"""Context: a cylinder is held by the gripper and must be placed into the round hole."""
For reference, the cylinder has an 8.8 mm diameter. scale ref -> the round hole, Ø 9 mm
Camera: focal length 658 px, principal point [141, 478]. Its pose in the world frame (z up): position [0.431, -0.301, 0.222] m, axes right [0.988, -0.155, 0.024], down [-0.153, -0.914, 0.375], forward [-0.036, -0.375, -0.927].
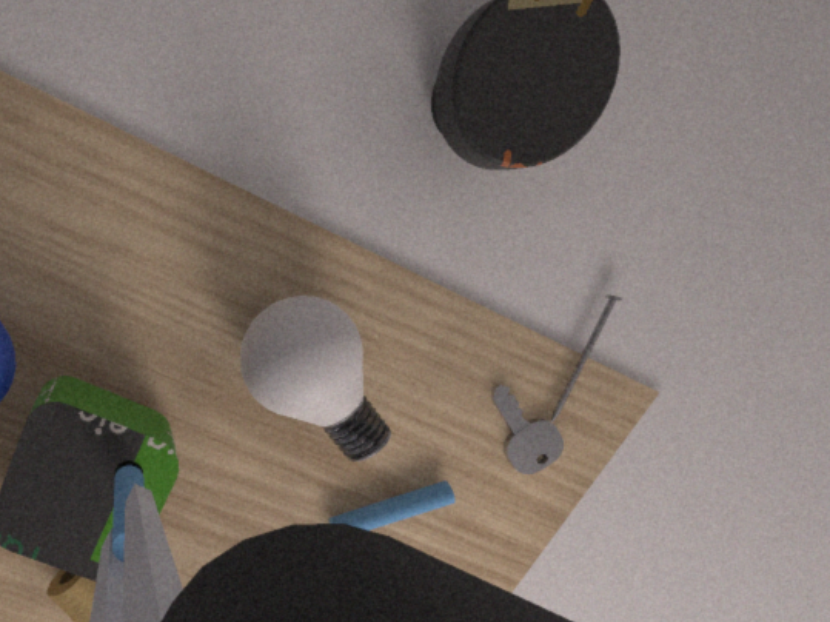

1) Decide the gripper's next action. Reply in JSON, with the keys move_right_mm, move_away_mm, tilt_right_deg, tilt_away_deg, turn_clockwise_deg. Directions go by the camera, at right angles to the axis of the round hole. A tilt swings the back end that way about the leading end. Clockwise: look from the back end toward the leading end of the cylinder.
{"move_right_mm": -0.1, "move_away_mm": 0.0, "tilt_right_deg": 0, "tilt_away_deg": 0, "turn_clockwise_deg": 0}
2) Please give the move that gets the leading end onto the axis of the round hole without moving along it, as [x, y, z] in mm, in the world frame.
[-0.1, 0.0, 0.0]
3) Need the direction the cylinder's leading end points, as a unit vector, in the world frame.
[0.00, 0.00, -1.00]
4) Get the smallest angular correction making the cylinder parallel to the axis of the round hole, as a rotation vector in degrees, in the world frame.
[0, 0, 0]
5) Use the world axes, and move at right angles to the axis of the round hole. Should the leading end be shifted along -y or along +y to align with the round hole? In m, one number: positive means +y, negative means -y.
0.0000
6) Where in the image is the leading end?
[129, 479]
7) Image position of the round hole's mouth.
[128, 473]
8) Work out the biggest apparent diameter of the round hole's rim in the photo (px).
29
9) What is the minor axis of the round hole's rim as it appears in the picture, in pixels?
27
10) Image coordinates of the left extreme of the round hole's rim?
[114, 474]
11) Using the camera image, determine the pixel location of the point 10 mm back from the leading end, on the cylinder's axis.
[129, 492]
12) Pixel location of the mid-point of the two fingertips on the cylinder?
[126, 516]
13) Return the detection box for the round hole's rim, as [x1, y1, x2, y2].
[114, 460, 143, 487]
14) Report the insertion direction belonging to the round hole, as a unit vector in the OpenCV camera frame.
[-0.02, -0.38, 0.93]
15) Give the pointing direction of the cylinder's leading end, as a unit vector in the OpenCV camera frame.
[-0.02, -0.38, 0.93]
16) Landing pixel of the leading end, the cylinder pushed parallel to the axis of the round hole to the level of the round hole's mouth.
[129, 473]
